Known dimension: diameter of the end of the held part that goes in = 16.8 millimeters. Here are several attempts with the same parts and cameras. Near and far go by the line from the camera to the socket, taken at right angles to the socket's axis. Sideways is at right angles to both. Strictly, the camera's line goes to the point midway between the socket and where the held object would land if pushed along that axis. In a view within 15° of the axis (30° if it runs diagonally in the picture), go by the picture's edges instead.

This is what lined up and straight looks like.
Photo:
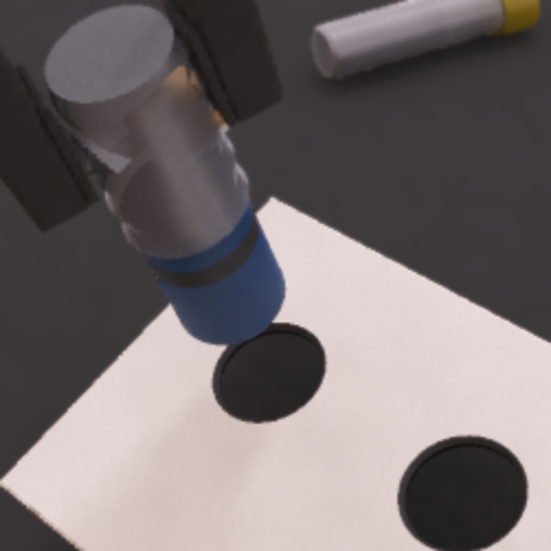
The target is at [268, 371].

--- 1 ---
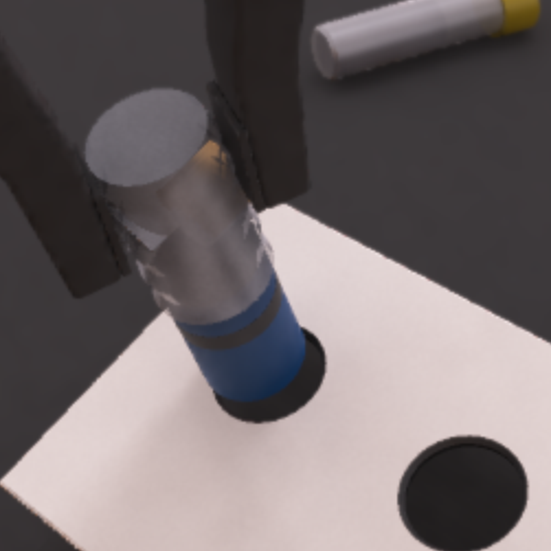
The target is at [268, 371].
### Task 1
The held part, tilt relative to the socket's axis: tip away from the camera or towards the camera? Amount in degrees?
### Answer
away, 1°

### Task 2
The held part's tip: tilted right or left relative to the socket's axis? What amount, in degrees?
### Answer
0°

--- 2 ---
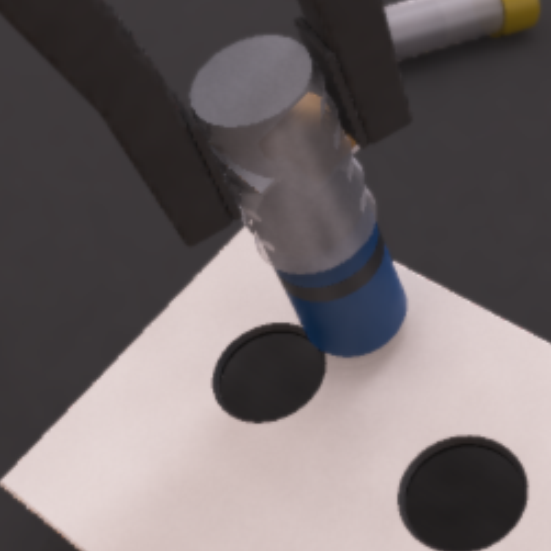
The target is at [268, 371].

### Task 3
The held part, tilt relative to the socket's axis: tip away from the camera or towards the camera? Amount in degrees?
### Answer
towards, 2°

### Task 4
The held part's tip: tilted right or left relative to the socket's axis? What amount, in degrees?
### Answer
right, 1°

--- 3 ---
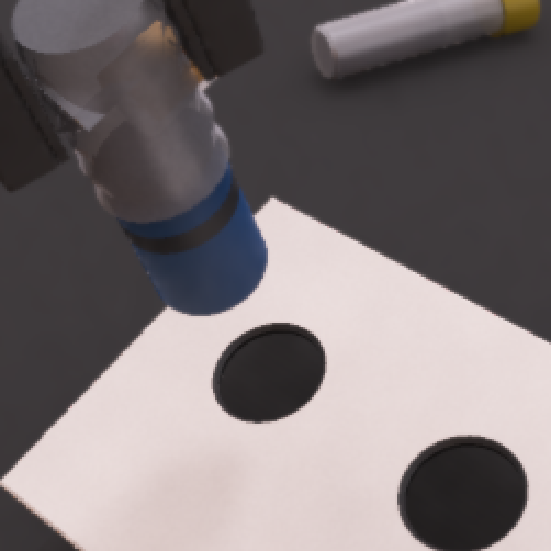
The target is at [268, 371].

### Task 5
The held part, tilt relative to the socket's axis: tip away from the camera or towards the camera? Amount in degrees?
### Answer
0°

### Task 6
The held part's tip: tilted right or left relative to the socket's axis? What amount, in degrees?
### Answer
0°

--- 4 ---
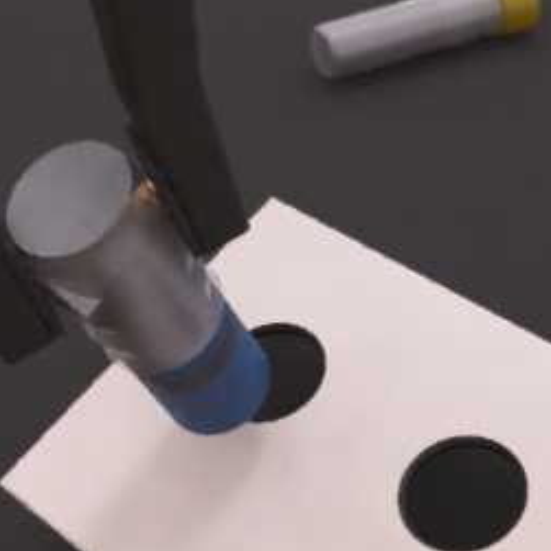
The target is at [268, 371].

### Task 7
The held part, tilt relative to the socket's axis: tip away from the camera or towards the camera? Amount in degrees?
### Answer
away, 5°

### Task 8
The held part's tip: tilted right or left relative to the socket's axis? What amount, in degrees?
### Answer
right, 6°

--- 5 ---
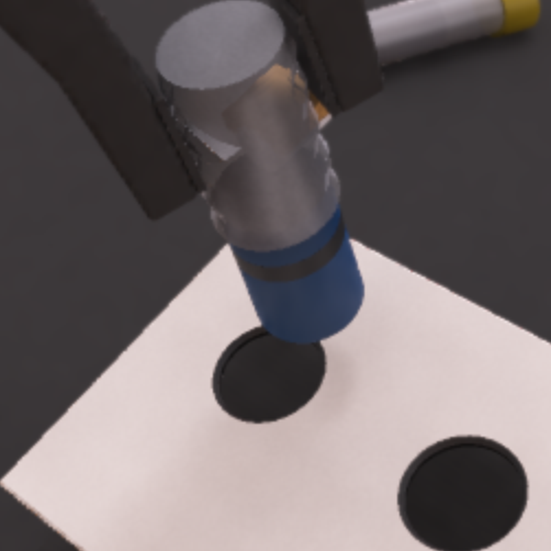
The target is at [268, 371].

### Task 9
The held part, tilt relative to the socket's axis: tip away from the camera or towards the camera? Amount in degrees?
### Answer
towards, 1°

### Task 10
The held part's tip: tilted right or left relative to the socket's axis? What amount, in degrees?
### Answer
left, 3°

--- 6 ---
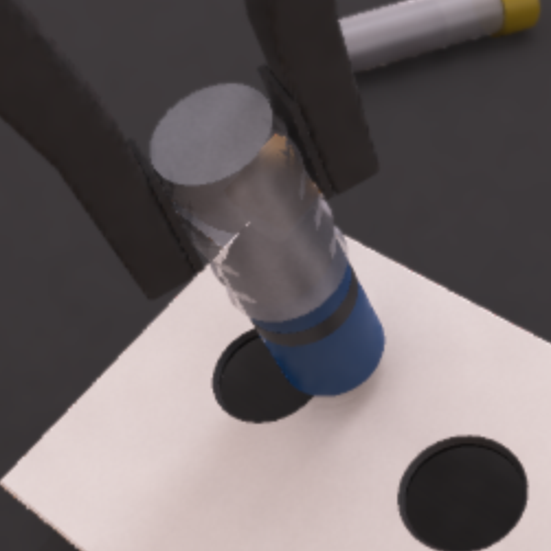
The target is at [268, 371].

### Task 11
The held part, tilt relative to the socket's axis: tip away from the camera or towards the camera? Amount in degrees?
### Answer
0°

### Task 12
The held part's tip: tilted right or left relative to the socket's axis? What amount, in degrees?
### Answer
right, 3°

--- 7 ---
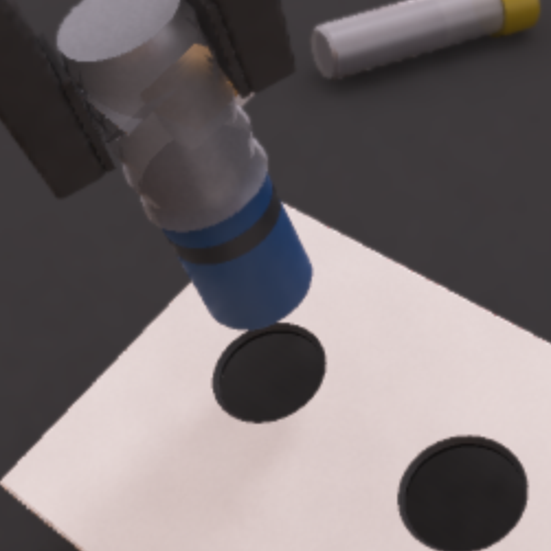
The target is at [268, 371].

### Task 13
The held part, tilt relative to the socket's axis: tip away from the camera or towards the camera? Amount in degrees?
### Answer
towards, 7°

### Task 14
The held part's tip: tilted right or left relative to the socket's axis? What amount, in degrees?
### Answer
right, 2°
